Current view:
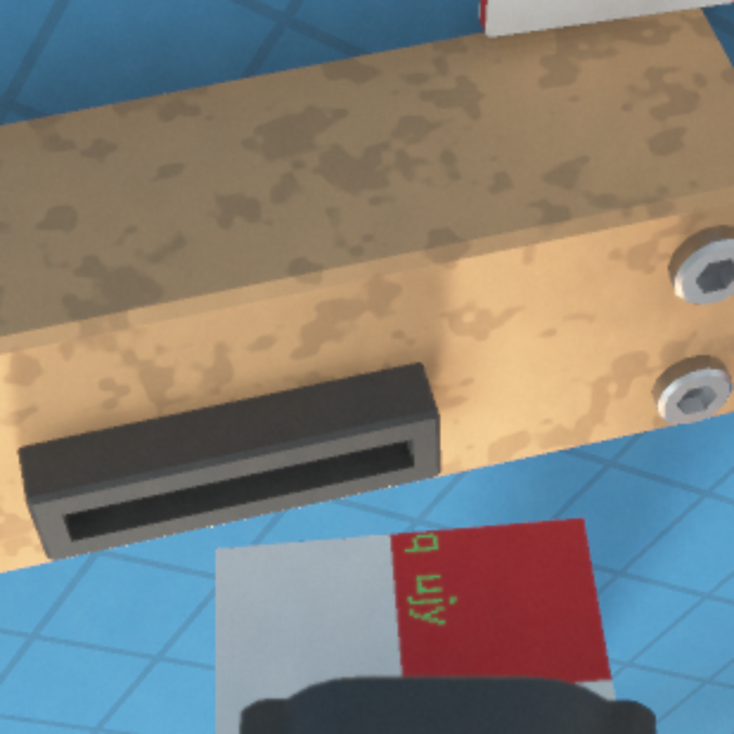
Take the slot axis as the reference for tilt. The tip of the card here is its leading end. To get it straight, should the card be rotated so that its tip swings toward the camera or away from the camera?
Toward the camera

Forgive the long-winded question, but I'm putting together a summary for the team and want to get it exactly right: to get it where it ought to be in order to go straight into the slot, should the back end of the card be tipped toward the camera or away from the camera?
Away

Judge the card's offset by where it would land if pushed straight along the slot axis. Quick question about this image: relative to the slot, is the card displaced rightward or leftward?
It's displaced rightward.

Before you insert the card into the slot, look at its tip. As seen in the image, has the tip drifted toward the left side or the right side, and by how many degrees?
The right side, 9 degrees

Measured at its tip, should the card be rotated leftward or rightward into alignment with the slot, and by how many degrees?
Leftward, 9°

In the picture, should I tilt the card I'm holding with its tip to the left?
Yes

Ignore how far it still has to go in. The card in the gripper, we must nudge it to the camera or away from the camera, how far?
Away from the camera, 3.7 mm.

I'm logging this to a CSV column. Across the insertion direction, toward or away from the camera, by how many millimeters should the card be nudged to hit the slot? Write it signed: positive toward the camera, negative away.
-3.7

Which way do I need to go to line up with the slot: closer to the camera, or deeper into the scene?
Deeper into the scene.
